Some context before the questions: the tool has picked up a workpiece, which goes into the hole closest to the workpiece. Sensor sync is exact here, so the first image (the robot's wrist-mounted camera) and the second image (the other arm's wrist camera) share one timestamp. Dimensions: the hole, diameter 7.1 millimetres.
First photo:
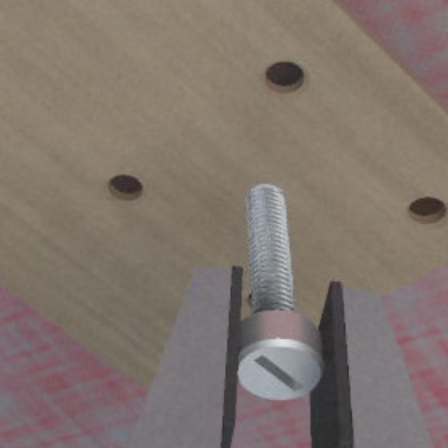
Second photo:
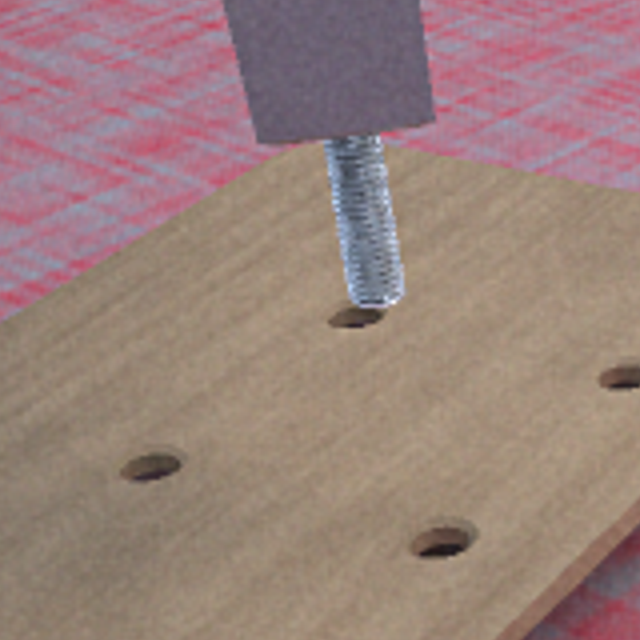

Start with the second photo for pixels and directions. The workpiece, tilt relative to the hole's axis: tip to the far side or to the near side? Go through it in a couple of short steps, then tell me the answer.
If it were straight, the workpiece would be seen about 64° from end-on
It's seen about 61° from end-on
Its tail end leans 64 - 61 = 3° to the near side, so its tip points to the far side
Answer: far side
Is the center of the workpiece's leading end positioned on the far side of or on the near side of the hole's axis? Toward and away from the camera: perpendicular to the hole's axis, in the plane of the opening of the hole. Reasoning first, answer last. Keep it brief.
The second photo: tip at (377, 295), hole at (439, 537)
The first photo: tip at (265, 197), hole at (284, 80)
Let g be the gap along the axis, d the offset away from the second photo's camera, and s the offset to the right in the second photo
s ≈ -1.9 mm
In the second photo it looks 26.5 mm out along the axis: 0.85 g + 0.53 d = 26.5
In the first photo it looks -3.6 mm across the axis (right is positive): -0.98 d + 0.2 s = -3.6
Solving: g = 29.1 mm, d = 3.3 mm
Answer: far side
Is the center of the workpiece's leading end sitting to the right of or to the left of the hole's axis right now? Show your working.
Tip at (377, 295), hole at (439, 537)
Gap along the axis ≈ 29.2 mm
Pushed straight in, it lands at (420, 524)
Its miss has a component of 17.1 px left
Scale that way ≈ 8.83 px/mm
Offset = 17.1 / 8.83 = 1.9 mm
Answer: left
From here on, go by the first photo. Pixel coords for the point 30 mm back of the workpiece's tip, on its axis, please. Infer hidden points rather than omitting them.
(277, 360)
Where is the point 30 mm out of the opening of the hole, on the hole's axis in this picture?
(288, 194)
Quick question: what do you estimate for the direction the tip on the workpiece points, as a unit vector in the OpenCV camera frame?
[0.08, -0.52, 0.85]
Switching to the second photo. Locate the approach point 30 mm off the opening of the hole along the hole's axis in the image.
(397, 300)
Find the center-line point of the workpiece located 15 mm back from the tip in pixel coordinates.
(356, 166)
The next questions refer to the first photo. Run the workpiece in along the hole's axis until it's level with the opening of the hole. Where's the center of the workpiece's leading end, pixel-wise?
(264, 86)
